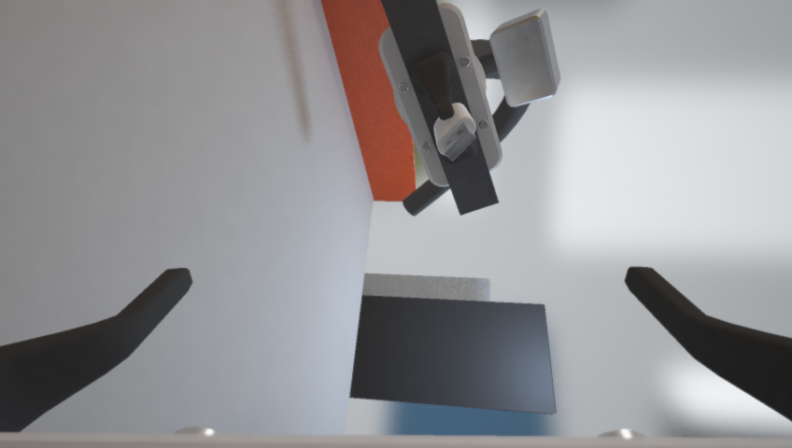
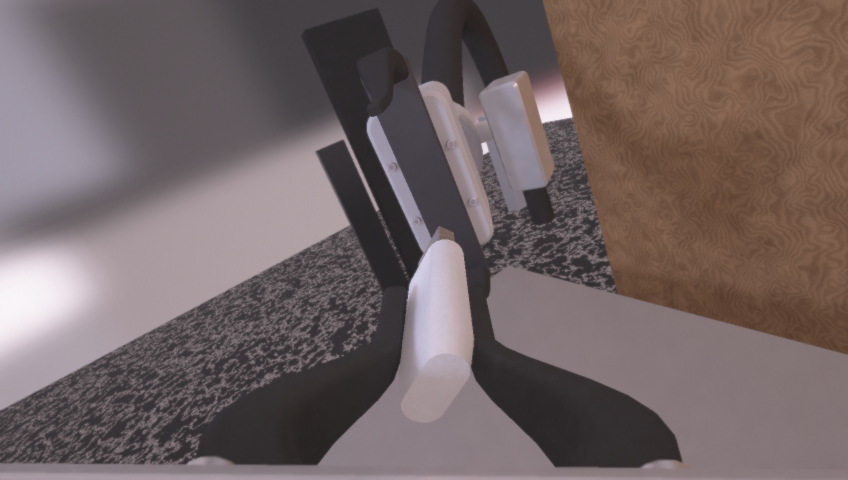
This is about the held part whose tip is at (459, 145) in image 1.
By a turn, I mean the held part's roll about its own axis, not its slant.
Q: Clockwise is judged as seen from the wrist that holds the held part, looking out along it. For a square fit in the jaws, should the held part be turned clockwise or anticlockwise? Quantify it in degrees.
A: 27° anticlockwise
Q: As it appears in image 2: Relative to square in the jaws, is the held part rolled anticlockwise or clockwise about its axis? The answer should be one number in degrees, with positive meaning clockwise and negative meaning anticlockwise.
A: 27
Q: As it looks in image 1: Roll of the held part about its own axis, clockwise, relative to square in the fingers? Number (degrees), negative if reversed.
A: -27
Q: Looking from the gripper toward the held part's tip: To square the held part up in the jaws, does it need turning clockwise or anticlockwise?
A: Anticlockwise
